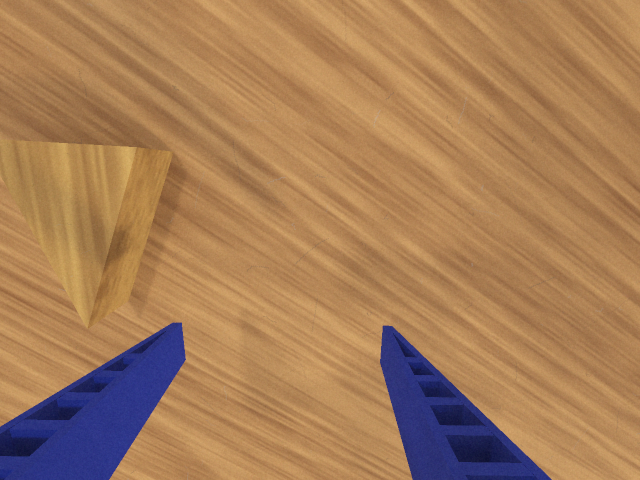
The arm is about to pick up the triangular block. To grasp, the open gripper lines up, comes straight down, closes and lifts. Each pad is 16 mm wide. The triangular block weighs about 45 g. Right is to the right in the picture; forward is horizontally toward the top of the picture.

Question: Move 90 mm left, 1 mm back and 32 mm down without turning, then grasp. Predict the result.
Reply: It's held firmly, and lifts cleanly.

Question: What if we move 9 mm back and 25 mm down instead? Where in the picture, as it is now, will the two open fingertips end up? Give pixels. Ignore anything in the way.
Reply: (210, 328) and (369, 330)

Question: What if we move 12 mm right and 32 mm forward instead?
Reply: (207, 263) and (419, 266)

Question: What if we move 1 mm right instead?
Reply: (187, 341) and (384, 344)

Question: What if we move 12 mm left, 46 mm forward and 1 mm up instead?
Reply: (133, 227) and (353, 230)

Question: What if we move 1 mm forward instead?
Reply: (183, 338) and (381, 341)

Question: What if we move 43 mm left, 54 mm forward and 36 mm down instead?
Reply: (114, 195) and (279, 197)
